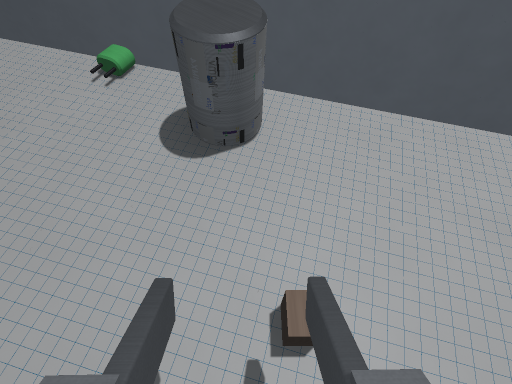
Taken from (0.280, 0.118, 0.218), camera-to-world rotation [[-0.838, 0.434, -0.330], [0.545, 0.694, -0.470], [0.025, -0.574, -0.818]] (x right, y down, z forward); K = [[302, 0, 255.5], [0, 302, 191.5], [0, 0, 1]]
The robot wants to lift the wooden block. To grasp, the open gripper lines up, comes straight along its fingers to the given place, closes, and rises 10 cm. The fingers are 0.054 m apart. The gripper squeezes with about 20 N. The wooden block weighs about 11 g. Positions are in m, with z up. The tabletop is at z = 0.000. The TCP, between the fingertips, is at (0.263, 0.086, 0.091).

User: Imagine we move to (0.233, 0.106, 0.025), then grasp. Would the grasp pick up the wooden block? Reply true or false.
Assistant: true

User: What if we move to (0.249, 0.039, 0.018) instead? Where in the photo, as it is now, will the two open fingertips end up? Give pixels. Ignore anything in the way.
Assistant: (184, 260) and (262, 259)

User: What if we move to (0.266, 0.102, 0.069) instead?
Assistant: (193, 348) and (315, 346)
